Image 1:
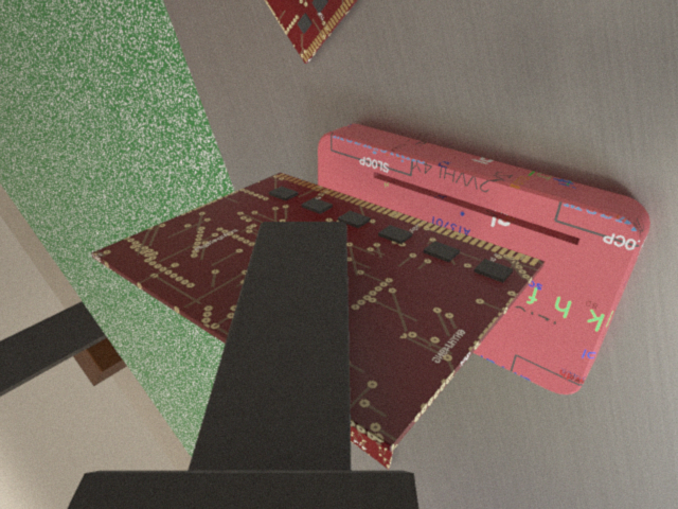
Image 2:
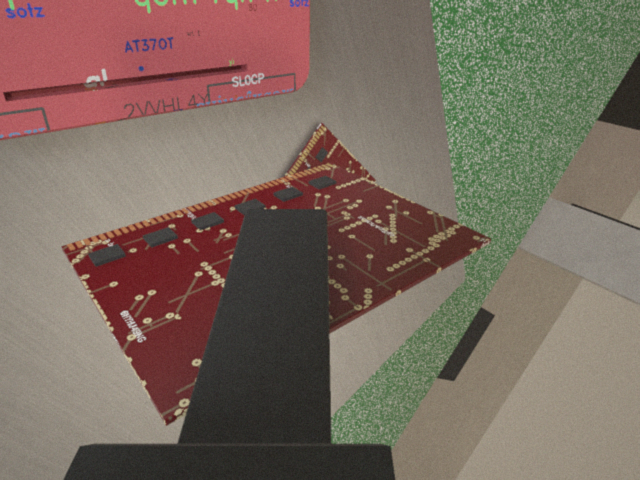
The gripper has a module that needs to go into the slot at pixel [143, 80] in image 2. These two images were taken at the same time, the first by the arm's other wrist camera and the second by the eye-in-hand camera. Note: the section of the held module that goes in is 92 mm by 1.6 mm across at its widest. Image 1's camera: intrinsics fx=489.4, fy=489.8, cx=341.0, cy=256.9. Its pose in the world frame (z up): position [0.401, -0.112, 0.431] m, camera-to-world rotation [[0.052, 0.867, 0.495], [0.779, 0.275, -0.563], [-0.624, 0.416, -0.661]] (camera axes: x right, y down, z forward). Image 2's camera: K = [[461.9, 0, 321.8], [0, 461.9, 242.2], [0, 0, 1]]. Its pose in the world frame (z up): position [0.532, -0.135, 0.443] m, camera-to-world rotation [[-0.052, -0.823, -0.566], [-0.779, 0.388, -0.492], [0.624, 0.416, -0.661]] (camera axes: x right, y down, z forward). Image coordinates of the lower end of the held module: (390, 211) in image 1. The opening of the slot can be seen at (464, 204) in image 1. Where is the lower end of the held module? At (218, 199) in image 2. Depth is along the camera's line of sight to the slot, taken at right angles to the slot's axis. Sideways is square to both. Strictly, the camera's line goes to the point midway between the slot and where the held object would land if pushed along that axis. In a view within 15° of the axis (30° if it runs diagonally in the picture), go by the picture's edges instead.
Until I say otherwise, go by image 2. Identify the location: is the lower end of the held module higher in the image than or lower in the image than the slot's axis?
Lower
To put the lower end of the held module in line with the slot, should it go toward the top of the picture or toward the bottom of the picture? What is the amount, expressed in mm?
Up, 24.2 mm
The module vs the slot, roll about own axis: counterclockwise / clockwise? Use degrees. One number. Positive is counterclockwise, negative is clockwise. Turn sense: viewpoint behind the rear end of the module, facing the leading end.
1
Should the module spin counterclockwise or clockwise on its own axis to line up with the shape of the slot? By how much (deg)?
Clockwise, 1°
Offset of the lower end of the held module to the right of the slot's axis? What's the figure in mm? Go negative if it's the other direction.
-5.3
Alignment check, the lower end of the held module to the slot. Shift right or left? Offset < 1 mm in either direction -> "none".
Right
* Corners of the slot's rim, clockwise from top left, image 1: (375, 172), (577, 237), (575, 244), (374, 178)
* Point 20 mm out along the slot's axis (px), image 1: (440, 221)
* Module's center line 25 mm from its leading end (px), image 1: (338, 244)
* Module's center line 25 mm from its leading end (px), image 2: (260, 230)
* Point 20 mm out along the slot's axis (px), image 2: (163, 90)
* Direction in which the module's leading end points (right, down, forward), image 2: [-0.62, -0.42, 0.66]
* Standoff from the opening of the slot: 65.5 mm
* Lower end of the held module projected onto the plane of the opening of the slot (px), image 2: (142, 143)
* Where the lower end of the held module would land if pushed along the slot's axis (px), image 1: (485, 151)
